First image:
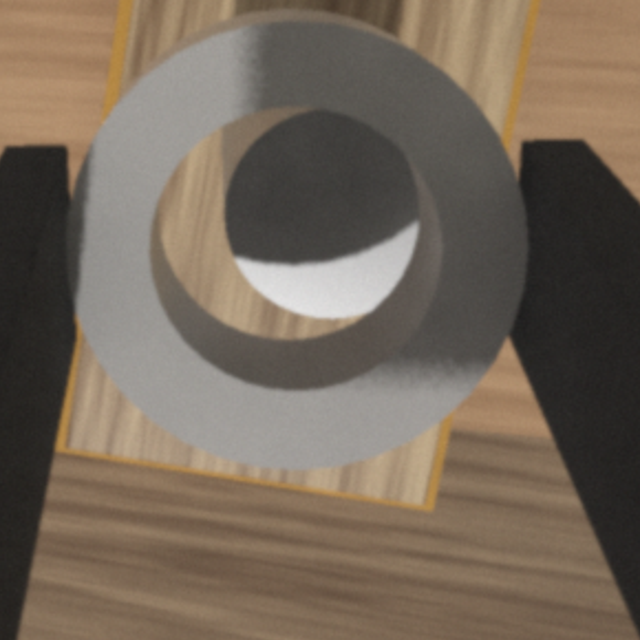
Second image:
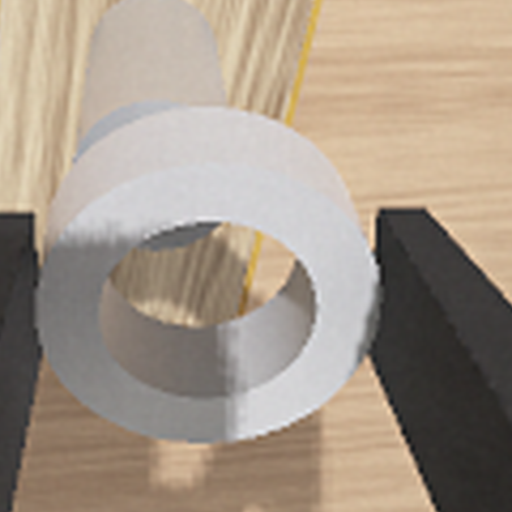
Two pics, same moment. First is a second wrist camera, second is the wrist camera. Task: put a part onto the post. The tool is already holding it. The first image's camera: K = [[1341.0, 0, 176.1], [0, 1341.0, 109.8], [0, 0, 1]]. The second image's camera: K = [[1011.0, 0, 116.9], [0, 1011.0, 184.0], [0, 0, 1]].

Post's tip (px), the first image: (332, 214)
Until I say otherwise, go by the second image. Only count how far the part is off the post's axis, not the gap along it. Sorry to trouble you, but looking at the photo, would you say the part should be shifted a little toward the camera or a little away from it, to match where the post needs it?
toward
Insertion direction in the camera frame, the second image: [0.02, -0.45, 0.89]
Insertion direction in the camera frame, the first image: [0.03, -0.19, 0.98]
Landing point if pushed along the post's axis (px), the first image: (281, 182)
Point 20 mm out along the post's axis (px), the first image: (350, 269)
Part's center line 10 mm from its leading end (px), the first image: (292, 237)
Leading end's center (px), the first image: (288, 214)
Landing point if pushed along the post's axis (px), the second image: (194, 200)
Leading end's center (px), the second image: (199, 247)
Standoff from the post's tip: 13.2 mm
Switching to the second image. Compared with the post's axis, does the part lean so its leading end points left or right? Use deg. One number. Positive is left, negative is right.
1
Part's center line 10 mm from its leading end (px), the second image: (204, 290)
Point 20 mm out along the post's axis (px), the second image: (157, 249)
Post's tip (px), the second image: (155, 178)
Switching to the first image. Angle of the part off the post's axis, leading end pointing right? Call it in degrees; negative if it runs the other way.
1
